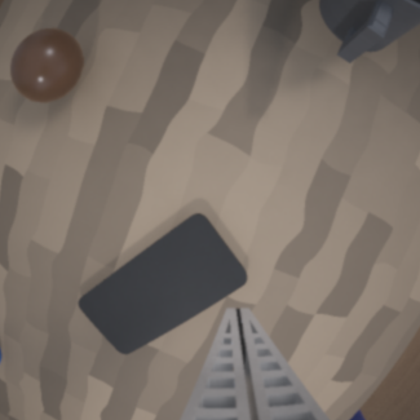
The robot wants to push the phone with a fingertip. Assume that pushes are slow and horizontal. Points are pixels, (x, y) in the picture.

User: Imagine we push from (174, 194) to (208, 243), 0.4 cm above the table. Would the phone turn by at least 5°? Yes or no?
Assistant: Yes
